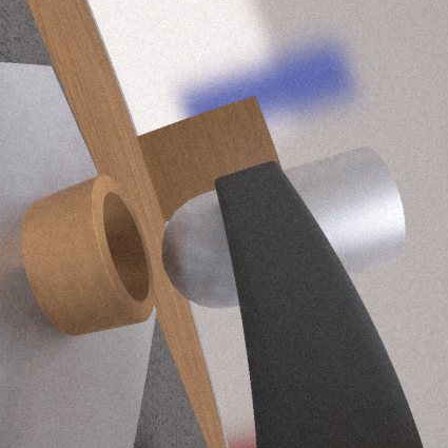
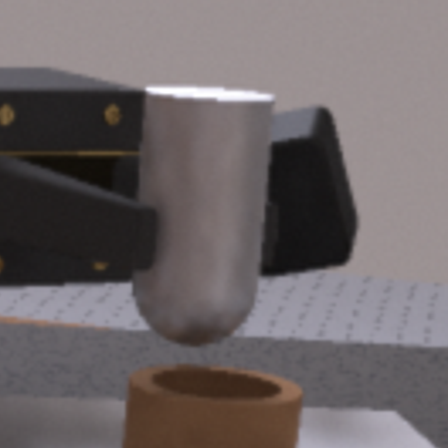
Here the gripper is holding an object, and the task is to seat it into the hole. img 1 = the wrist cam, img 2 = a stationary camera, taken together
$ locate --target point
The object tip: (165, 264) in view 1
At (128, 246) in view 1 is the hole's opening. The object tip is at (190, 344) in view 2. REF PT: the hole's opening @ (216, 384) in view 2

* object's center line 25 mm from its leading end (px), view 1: (252, 241)
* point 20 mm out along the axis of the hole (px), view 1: (194, 226)
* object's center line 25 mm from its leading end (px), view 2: (198, 245)
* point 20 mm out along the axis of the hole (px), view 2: (223, 306)
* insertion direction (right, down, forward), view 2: [-0.07, 0.95, 0.31]
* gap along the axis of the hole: 9 mm
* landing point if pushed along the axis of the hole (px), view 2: (186, 379)
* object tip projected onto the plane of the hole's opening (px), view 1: (135, 272)

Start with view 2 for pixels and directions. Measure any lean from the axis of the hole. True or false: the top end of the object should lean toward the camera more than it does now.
True

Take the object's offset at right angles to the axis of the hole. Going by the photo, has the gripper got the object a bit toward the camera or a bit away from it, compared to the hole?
A bit away from the camera, 2 mm.

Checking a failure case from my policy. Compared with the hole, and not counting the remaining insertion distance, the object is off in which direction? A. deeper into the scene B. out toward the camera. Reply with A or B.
A

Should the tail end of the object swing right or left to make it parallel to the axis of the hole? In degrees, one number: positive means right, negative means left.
1

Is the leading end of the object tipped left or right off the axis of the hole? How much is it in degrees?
1 deg right

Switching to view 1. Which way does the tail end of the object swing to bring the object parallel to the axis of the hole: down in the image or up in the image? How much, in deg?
1 deg up
